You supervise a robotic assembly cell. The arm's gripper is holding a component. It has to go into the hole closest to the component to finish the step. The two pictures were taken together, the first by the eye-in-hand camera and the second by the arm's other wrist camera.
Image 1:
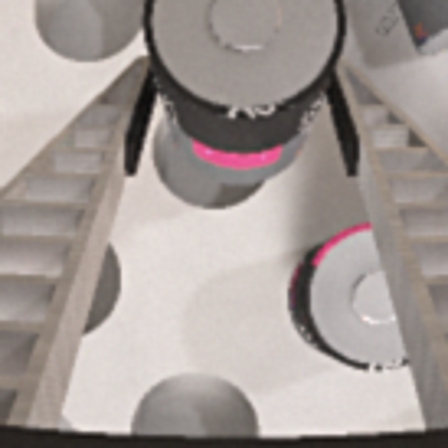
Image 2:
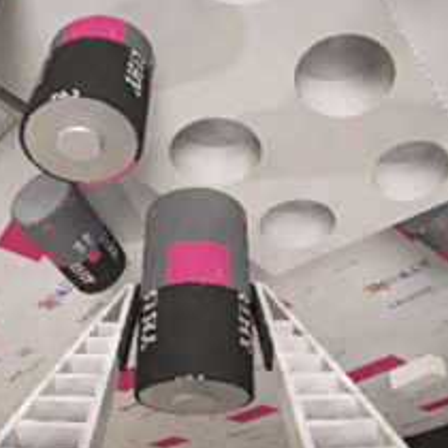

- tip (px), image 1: (239, 116)
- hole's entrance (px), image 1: (213, 148)
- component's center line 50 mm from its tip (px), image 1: (243, 42)
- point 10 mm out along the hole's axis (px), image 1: (212, 140)
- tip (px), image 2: (196, 219)
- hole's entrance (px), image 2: (215, 153)
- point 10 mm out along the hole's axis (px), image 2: (216, 172)
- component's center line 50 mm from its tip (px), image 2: (194, 361)
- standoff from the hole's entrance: 30.5 mm
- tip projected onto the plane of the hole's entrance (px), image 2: (197, 156)
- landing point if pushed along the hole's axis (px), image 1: (238, 142)
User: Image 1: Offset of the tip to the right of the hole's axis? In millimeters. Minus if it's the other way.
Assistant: 6.7
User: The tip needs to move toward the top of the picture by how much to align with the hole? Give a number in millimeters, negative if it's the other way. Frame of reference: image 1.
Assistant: -1.8
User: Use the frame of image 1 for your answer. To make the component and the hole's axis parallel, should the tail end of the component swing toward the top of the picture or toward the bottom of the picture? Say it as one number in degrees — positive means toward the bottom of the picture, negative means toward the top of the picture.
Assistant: 2
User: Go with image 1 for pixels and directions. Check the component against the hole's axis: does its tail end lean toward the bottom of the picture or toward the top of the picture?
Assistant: up
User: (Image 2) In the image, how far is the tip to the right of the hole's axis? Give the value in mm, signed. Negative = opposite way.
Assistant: -6.7
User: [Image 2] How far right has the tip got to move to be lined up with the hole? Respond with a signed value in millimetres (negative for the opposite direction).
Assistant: 6.7
